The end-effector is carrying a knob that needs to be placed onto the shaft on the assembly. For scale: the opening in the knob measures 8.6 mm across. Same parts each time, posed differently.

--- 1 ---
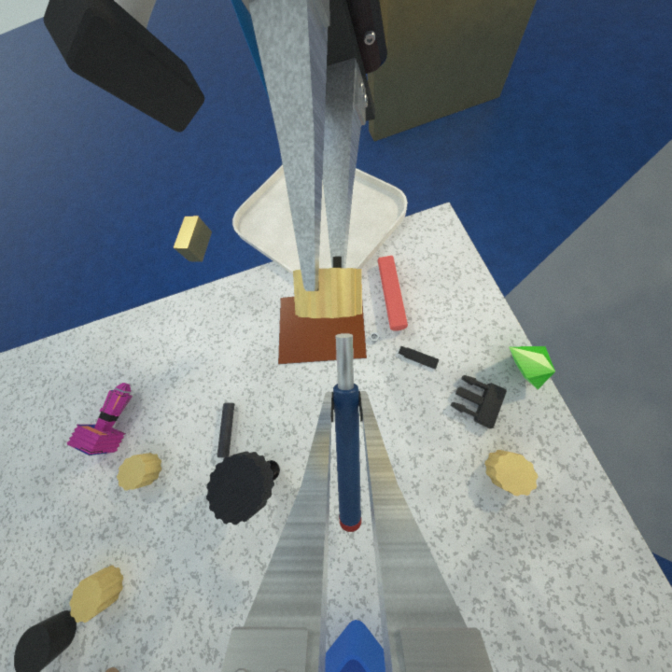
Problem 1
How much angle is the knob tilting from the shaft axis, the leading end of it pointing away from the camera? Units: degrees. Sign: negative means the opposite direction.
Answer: -2.5

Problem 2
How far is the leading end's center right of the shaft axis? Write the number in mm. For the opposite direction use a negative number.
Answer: -7

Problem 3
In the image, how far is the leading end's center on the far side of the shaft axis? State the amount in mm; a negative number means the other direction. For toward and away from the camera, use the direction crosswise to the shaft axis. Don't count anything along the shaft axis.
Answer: 5

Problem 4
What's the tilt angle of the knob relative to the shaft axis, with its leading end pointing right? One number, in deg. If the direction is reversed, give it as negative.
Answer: -1.0
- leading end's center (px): (328, 313)
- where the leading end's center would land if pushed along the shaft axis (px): (329, 333)

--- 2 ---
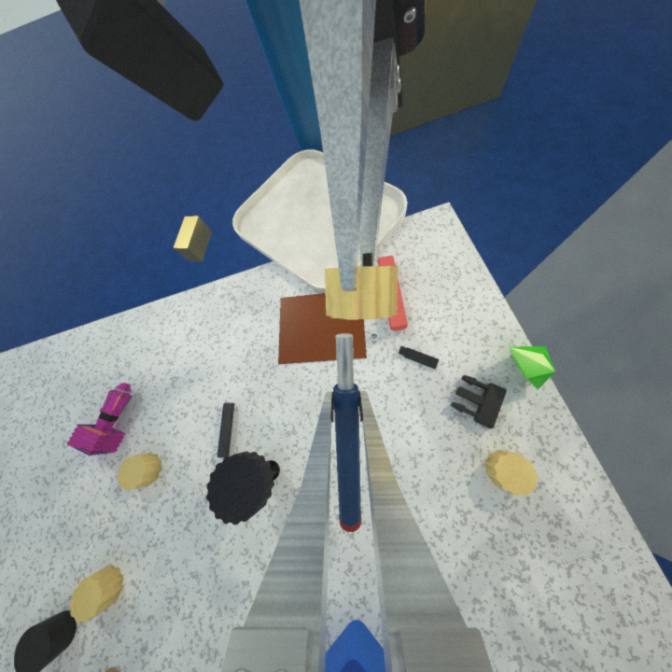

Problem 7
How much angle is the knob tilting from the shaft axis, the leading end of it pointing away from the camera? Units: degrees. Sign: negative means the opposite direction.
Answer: -1.5

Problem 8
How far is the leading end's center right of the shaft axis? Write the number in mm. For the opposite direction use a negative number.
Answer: 8

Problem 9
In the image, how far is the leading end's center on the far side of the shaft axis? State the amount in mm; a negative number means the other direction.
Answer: -1

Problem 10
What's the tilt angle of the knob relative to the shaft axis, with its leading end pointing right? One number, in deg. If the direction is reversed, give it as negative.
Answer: -0.7
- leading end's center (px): (360, 314)
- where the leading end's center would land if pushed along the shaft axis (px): (361, 335)

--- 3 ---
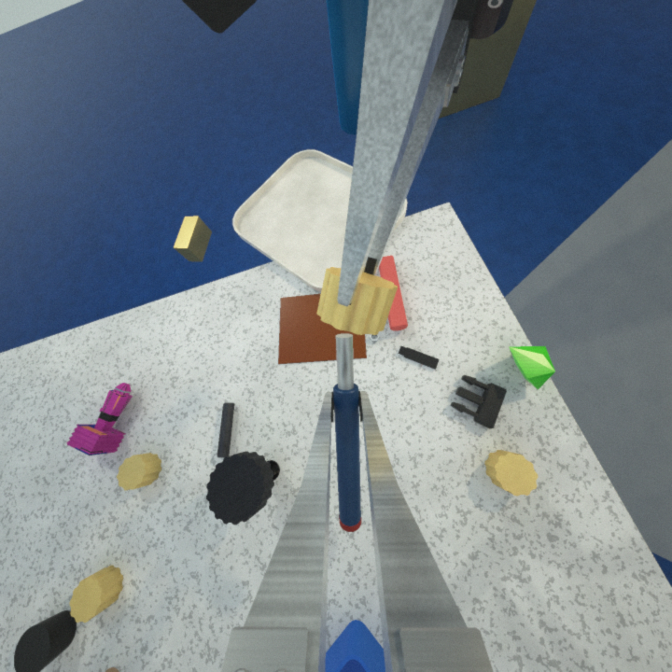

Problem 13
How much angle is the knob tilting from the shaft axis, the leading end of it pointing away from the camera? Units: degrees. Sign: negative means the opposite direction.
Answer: 8.7

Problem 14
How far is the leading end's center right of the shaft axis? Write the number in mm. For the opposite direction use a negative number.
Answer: 3

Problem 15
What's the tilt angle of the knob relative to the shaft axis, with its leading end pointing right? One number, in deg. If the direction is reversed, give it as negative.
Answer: -15.5
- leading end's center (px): (350, 320)
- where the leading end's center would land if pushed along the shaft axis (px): (350, 335)

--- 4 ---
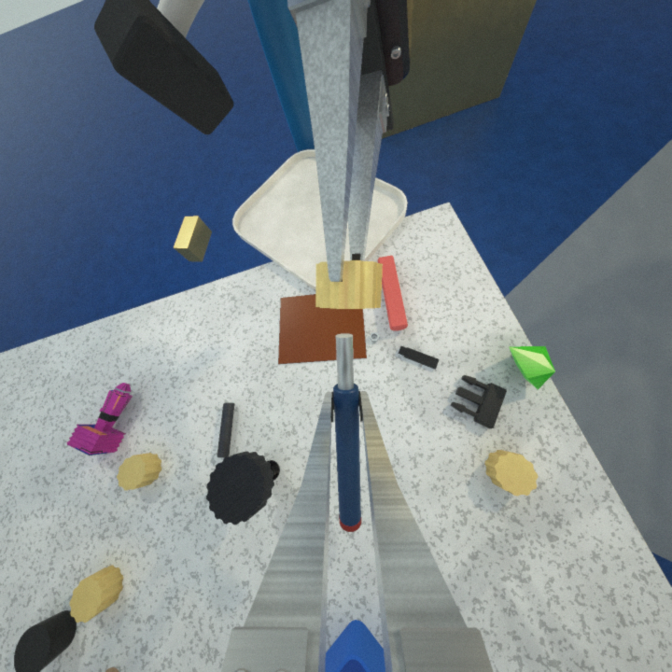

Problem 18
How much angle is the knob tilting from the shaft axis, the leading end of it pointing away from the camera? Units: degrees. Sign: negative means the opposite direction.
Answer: -5.2

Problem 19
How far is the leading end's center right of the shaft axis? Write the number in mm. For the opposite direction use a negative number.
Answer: 2

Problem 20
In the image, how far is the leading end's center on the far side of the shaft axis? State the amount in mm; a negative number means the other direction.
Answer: 9

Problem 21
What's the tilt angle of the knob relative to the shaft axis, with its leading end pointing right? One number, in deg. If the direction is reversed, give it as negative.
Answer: -2.6
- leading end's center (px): (348, 307)
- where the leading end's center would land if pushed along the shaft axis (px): (348, 331)

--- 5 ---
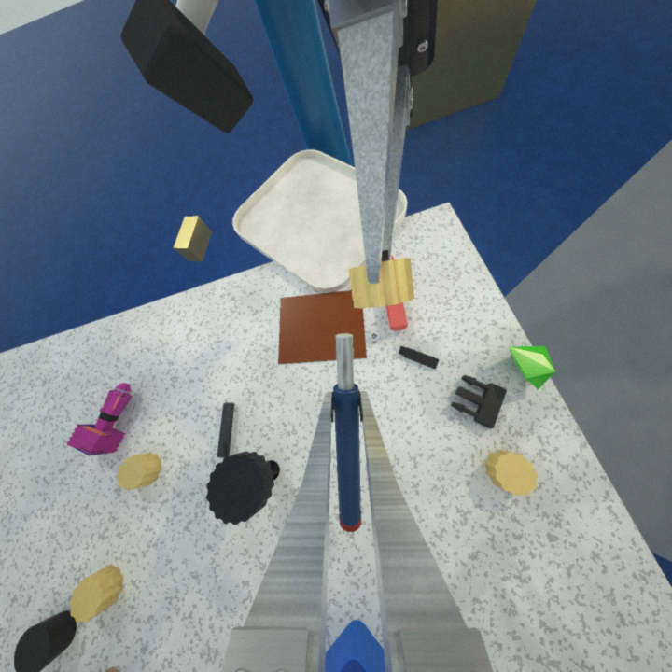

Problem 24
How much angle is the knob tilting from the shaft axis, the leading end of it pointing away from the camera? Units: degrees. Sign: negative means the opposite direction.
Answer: -1.5

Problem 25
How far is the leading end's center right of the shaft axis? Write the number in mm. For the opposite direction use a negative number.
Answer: 20

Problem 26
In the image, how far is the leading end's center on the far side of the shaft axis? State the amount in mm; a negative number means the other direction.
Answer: 22

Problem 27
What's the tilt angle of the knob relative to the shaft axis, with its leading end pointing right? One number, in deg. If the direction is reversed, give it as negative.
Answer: 7.7
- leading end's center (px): (383, 302)
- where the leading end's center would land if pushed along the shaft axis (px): (383, 325)

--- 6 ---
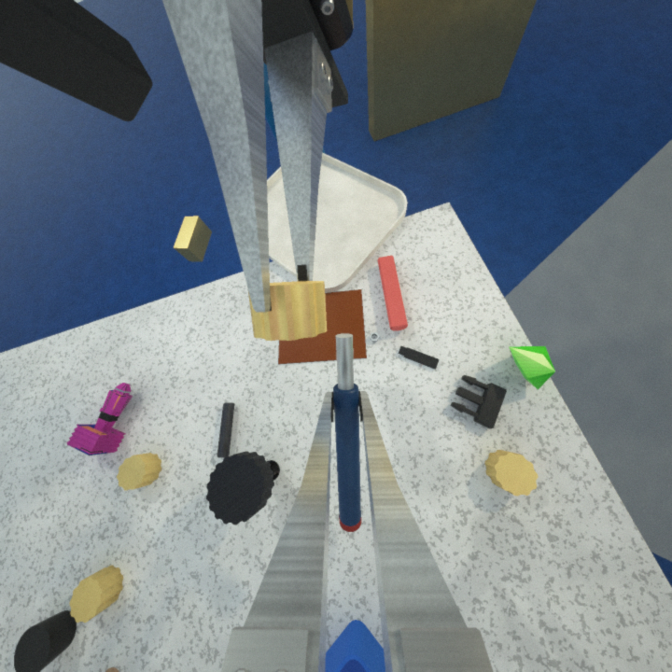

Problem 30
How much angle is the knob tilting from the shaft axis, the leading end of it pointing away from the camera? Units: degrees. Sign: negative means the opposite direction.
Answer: 0.1

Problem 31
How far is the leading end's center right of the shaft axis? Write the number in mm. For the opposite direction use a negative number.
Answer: -25

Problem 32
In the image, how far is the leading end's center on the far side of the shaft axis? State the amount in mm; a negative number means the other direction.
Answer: -7

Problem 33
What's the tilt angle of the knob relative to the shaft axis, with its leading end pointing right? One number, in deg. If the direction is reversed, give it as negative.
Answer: 0.0
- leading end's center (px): (291, 331)
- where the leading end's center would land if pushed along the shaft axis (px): (292, 342)
